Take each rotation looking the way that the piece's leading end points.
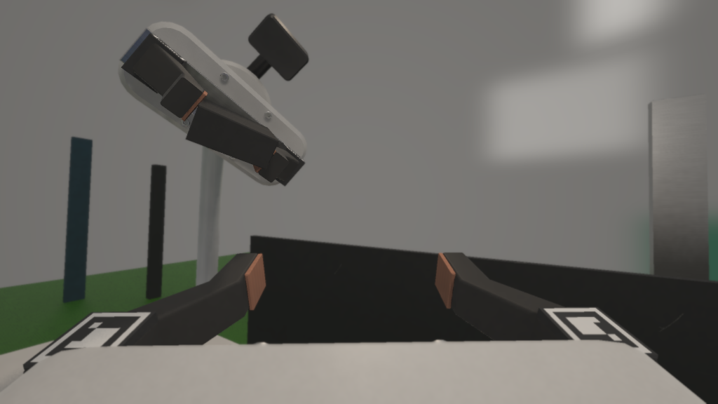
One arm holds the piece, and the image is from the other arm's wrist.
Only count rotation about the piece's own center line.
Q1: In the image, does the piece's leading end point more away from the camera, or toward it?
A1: Toward

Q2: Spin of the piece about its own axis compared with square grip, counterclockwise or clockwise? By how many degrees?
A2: Clockwise, 16°
